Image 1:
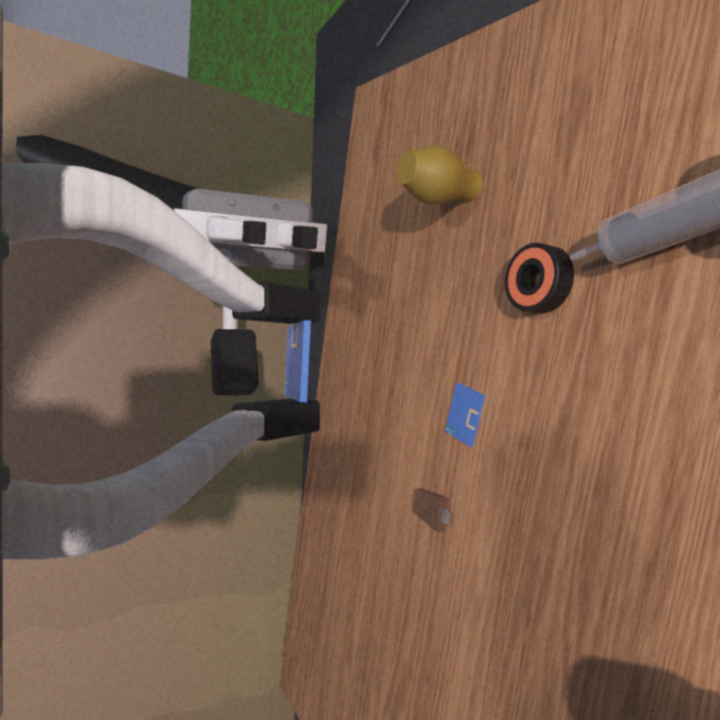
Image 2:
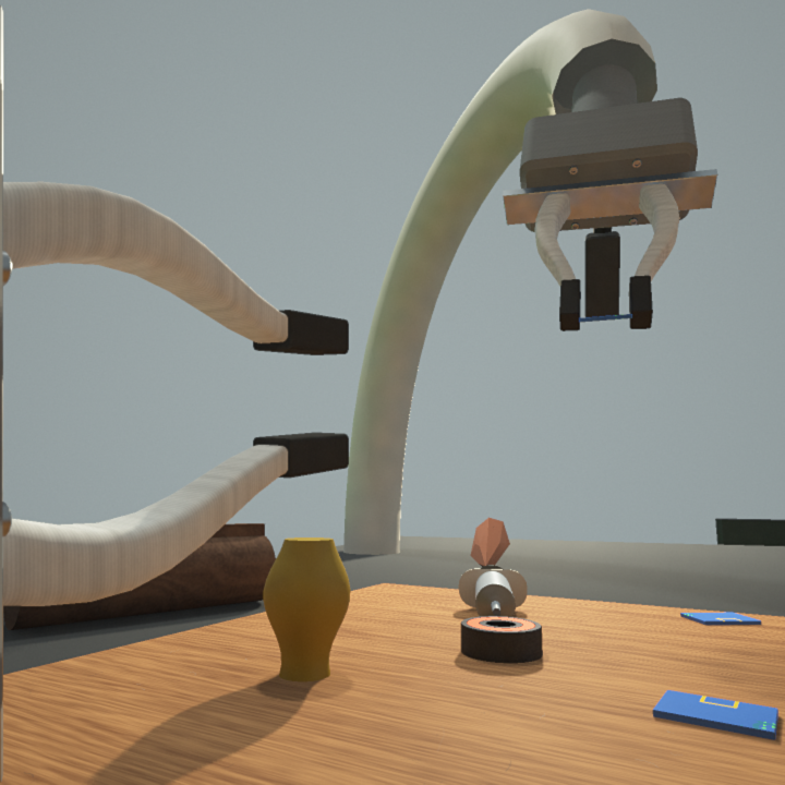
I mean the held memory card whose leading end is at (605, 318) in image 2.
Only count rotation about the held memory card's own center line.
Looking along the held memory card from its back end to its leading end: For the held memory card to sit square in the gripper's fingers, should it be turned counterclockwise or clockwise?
counterclockwise

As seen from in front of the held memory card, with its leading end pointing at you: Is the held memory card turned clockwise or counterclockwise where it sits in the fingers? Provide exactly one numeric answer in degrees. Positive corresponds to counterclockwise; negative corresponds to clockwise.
2.8
